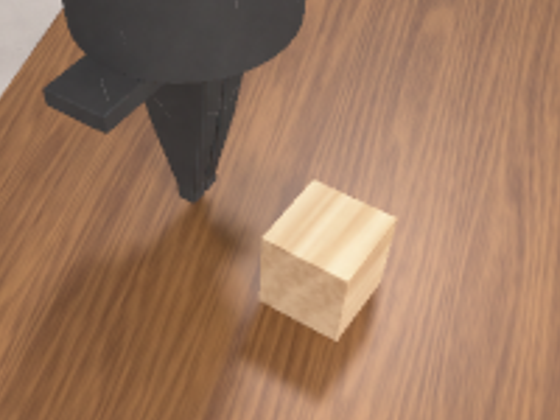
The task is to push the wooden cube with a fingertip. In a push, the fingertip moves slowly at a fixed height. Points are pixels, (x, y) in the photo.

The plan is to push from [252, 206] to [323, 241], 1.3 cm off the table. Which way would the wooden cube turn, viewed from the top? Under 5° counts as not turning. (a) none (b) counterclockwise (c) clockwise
c
